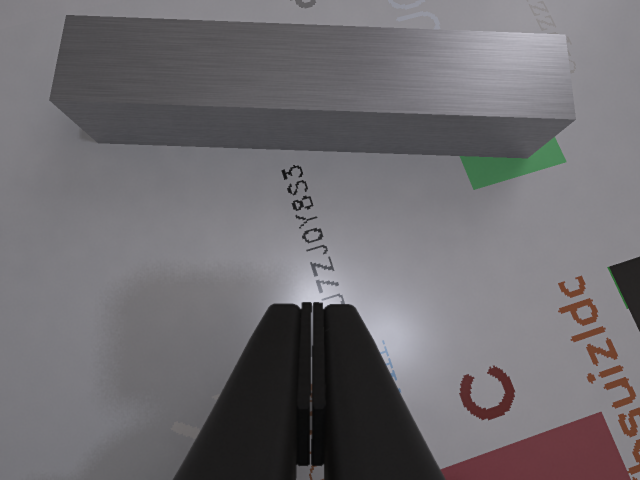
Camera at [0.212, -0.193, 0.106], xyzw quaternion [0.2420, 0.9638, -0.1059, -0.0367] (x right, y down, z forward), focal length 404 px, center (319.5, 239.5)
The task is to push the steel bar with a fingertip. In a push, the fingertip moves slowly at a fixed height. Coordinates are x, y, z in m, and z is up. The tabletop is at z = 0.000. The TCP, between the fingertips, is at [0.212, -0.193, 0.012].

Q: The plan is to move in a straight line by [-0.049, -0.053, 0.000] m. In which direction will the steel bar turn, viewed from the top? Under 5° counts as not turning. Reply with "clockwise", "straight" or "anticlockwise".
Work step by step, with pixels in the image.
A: The push goes from [312, 328] to [381, 60].
In the image, it goes mostly up.
The center of mass is at [315, 92].
The push's line passes right of the center of mass.
Pushing up, right of the center of mass, turns it counterclockwise.
Answer: anticlockwise

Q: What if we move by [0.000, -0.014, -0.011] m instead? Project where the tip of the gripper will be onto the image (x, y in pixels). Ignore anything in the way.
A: [285, 279]

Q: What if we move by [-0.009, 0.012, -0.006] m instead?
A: [367, 355]
